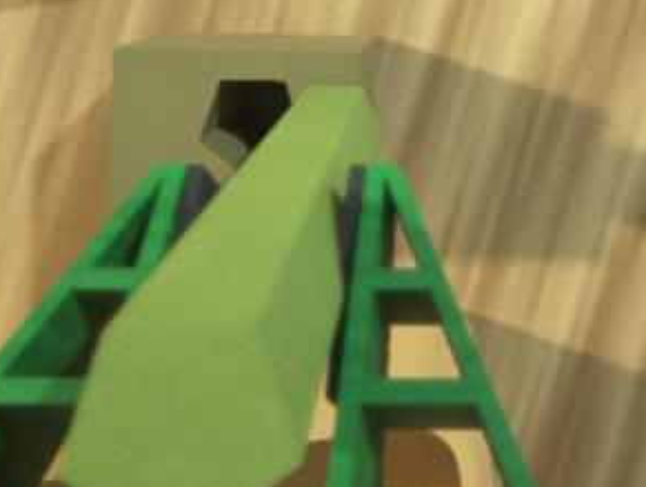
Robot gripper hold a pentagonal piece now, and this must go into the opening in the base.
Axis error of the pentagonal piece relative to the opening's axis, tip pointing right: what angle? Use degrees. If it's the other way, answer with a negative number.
-3
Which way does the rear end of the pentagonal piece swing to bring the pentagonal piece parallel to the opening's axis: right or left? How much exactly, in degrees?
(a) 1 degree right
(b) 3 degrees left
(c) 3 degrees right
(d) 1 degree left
b
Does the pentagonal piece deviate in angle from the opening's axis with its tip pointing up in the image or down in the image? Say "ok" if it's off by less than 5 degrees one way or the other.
ok
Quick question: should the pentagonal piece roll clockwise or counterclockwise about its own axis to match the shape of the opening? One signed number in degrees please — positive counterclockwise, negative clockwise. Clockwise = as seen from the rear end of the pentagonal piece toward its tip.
-1
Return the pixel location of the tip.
(335, 125)
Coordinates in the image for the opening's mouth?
(251, 124)
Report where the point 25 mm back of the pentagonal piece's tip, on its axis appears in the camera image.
(317, 160)
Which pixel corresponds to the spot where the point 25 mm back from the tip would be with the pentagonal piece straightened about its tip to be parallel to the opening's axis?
(309, 160)
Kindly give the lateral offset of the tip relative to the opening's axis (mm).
15
